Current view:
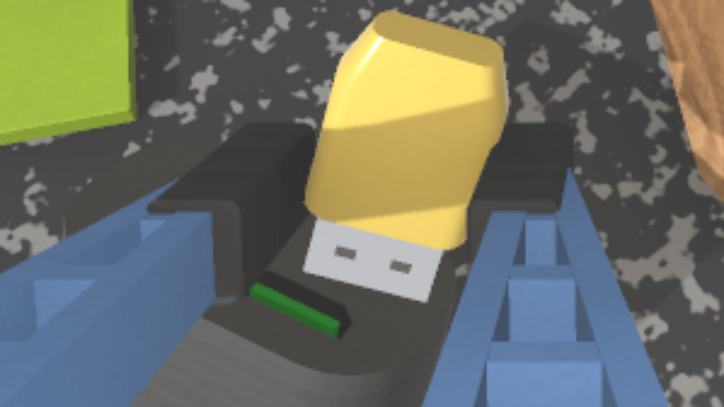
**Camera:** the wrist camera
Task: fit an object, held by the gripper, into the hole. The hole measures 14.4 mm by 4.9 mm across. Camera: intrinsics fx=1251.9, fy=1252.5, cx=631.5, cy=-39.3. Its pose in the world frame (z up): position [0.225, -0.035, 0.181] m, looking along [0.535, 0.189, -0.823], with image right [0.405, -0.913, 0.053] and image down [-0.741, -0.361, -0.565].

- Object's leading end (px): [368, 275]
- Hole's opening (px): [296, 300]
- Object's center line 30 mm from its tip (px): [433, 57]
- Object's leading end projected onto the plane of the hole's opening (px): [358, 320]
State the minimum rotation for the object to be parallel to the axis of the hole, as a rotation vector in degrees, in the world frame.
[-3, -1, 2]
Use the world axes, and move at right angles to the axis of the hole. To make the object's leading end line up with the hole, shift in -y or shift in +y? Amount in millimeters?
+y, 7.5 mm
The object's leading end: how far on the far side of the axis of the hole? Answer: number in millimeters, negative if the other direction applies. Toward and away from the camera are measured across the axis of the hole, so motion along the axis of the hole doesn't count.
-1.8
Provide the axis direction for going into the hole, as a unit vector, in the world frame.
[-0.51, 0.00, -0.86]
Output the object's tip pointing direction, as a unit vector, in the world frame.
[-0.53, 0.06, -0.85]
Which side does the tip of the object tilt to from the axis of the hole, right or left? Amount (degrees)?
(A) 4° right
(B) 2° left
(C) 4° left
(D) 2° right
C
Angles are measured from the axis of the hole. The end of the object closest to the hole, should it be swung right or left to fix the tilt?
It should be swung right.
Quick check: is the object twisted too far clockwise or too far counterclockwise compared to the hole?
counterclockwise
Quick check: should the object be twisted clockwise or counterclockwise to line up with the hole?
clockwise
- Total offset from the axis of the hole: 7.6 mm
